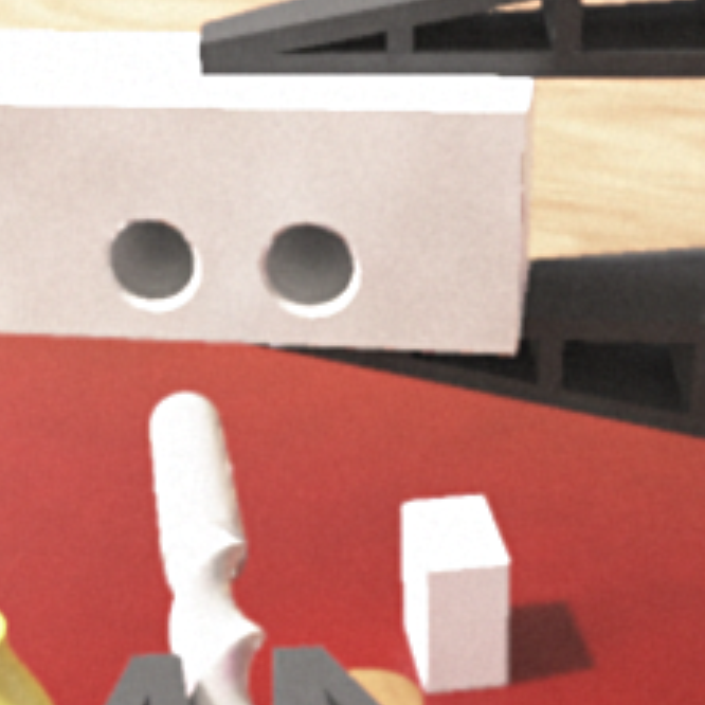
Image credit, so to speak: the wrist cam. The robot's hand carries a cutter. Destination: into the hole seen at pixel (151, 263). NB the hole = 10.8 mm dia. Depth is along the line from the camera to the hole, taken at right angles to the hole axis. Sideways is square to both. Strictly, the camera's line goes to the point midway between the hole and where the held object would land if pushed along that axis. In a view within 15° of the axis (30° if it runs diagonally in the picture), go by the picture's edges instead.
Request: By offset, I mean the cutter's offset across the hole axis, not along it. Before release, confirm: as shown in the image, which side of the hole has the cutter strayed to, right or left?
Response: Right
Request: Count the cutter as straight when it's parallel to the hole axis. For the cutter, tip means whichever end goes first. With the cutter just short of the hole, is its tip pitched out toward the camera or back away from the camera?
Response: Back away from the camera
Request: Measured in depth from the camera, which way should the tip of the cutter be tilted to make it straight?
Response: Toward the camera
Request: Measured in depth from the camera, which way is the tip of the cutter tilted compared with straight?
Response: Away from the camera
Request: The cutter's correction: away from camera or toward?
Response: Toward the camera.
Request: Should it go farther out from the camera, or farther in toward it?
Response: Farther in toward the camera, 10.4 mm.
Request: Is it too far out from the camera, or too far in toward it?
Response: Too far out from the camera, 10.4 mm.
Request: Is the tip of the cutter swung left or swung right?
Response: It's swung left.
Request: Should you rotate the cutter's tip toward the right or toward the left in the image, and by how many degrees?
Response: Toward the right, 8.5°
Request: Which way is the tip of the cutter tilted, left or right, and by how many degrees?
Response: Left, 8.5 degrees
